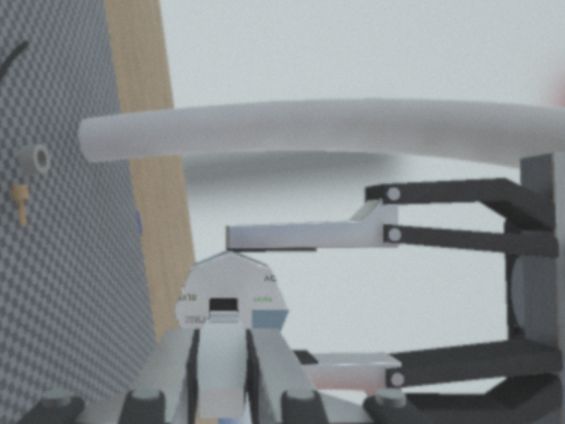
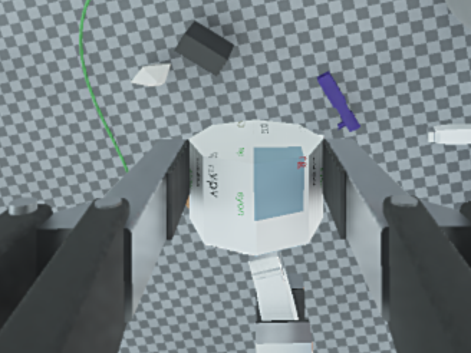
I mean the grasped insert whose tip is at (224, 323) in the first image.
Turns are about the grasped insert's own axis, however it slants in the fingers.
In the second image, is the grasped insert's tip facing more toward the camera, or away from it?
Toward
